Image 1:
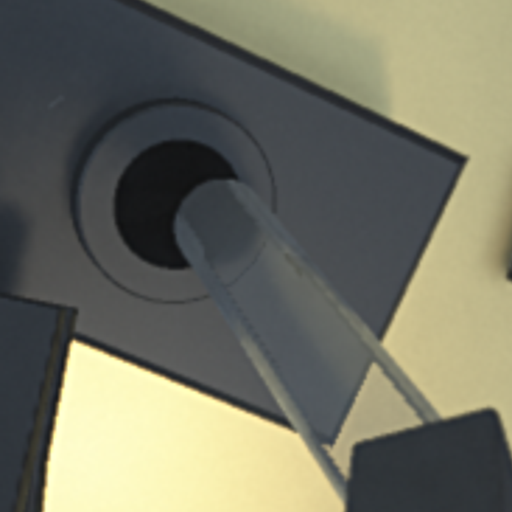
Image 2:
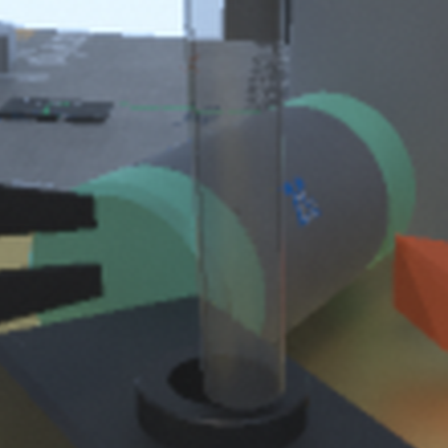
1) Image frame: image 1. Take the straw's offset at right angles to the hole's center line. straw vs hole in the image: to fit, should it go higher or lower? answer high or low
high
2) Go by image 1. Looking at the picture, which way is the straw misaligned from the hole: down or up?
Down
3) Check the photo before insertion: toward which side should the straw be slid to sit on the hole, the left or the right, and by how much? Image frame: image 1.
The left, 5 mm
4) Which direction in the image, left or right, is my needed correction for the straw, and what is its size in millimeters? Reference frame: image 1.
Left, 5 mm
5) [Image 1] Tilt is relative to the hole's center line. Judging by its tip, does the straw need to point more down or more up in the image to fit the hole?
down
